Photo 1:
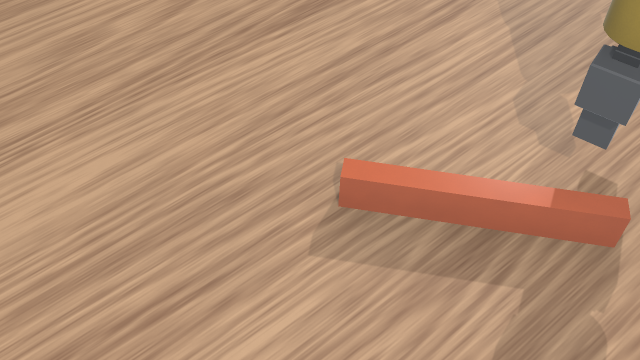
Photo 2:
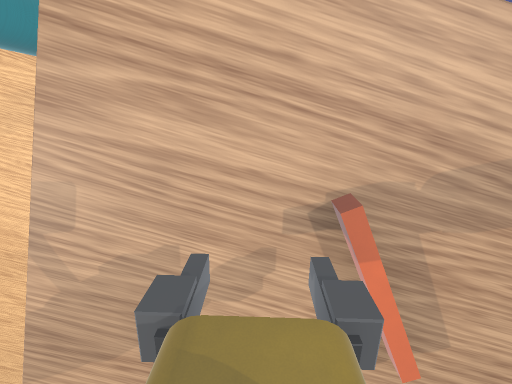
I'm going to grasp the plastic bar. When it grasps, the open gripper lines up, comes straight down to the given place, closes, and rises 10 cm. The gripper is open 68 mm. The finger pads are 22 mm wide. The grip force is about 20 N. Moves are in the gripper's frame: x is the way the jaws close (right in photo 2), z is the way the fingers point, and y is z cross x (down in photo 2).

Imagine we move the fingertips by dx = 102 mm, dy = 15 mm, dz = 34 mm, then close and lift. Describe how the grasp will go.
It's held firmly, and lifts cleanly.

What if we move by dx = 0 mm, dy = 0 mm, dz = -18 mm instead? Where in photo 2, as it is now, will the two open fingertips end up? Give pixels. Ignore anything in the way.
[204, 284] and [314, 287]

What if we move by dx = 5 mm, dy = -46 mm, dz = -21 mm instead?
[209, 217] and [331, 221]

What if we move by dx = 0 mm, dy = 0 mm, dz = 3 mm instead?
[210, 265] and [308, 268]

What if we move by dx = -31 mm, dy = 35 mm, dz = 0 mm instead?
[168, 308] and [262, 311]

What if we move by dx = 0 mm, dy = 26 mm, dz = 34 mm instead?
[218, 272] and [300, 274]

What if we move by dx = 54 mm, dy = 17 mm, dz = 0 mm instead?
[287, 291] and [385, 294]

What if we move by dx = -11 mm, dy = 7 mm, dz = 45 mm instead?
[206, 244] and [287, 246]

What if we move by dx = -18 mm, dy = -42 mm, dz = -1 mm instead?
[178, 210] and [286, 213]
